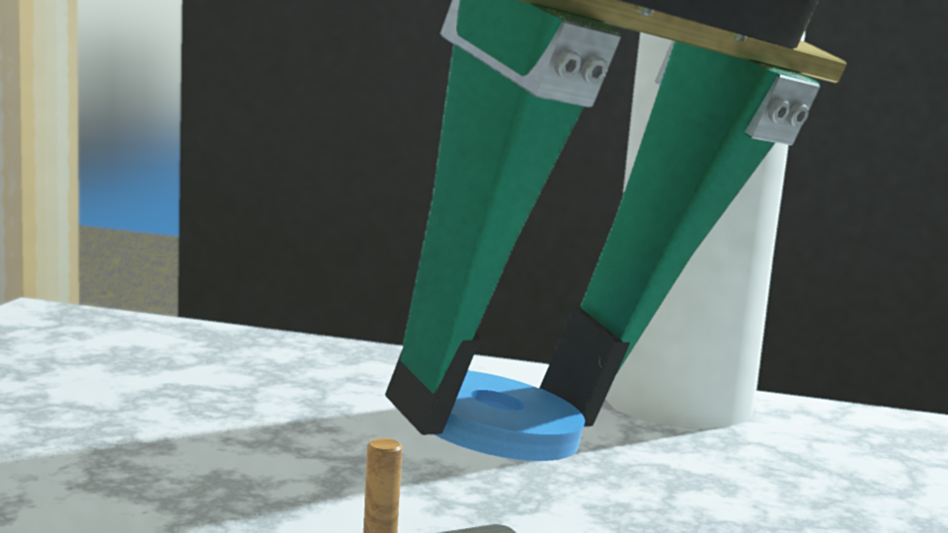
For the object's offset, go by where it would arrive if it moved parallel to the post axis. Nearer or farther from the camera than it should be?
nearer
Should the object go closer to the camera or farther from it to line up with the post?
Farther
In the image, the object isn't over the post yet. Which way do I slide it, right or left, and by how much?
Left, 29.0 mm
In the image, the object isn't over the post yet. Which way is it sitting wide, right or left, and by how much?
Right, 29.0 mm
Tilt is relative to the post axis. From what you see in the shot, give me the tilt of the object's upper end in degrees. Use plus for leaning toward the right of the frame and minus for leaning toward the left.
10°
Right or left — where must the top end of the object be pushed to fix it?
It must be pushed to the left.
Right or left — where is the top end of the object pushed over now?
It is pushed over to the right.
